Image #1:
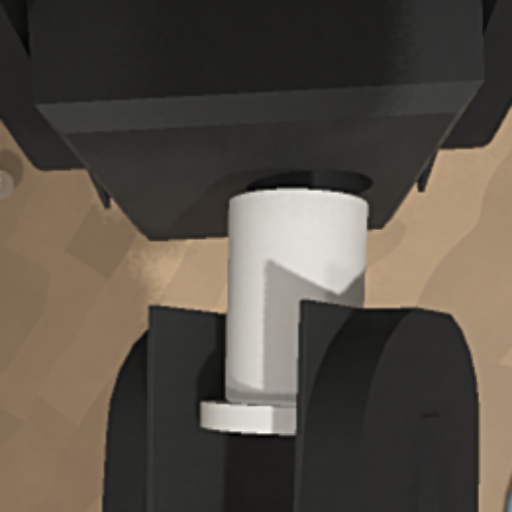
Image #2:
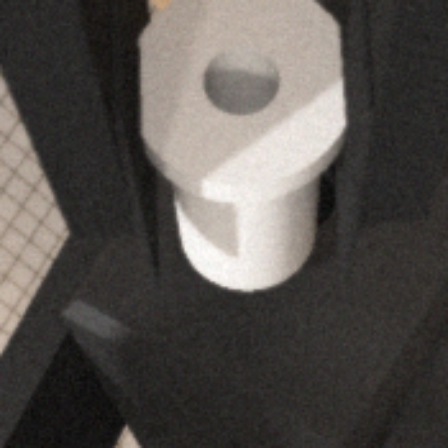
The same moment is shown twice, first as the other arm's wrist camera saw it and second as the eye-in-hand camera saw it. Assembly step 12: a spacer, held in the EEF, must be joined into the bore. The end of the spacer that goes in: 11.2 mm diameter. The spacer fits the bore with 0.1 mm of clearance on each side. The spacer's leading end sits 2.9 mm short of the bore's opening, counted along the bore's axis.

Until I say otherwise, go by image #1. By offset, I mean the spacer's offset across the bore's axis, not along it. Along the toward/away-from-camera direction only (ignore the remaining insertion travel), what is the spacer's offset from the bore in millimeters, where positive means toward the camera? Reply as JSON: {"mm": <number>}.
{"mm": 6}

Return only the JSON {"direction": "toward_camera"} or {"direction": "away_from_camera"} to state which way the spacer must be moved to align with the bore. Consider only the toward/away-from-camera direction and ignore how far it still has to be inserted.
{"direction": "away_from_camera"}
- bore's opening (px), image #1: [308, 187]
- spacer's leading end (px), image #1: [298, 205]
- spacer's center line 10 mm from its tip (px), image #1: [294, 329]
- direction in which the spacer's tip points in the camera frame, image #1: [0.02, -1.00, -0.09]
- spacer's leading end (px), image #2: [248, 227]
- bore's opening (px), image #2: [278, 179]
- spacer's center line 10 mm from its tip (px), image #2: [244, 154]
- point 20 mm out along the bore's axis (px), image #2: [256, 4]
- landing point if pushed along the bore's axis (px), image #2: [251, 245]
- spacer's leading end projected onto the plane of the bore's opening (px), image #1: [296, 168]

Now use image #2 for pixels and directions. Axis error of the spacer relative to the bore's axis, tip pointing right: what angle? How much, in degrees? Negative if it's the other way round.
-4

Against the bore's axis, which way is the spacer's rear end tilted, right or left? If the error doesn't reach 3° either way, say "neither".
right
